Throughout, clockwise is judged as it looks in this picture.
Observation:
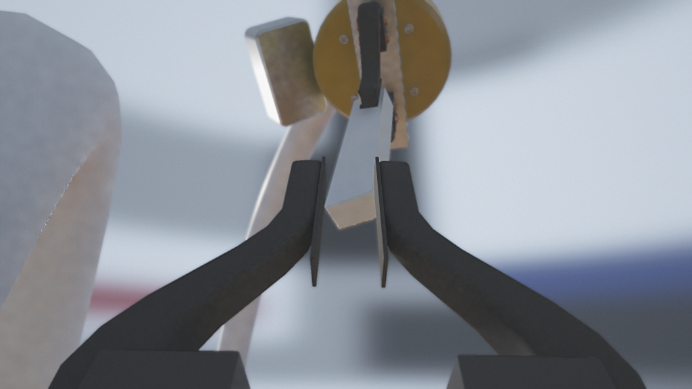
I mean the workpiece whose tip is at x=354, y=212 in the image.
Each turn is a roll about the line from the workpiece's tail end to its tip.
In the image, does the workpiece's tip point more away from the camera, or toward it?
toward
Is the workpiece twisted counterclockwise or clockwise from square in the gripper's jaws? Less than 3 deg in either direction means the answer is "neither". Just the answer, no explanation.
counterclockwise
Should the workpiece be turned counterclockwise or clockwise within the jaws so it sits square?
clockwise
